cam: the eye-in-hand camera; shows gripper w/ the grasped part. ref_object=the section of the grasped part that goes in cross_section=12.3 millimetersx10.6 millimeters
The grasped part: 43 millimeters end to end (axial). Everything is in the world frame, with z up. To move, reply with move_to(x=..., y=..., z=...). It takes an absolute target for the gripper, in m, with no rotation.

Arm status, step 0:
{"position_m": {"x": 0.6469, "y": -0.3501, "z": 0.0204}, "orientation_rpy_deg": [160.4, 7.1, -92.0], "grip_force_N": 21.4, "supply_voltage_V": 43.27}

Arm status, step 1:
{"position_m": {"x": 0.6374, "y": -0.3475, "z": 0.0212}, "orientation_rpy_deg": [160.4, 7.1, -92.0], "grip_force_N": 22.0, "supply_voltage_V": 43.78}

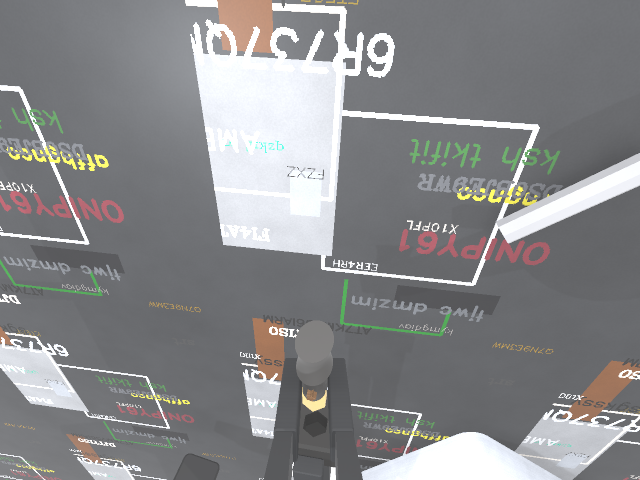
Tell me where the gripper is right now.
{"x": 0.6374, "y": -0.3475, "z": 0.0212}

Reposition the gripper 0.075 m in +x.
move_to(x=0.7124, y=-0.3475, z=0.0212)
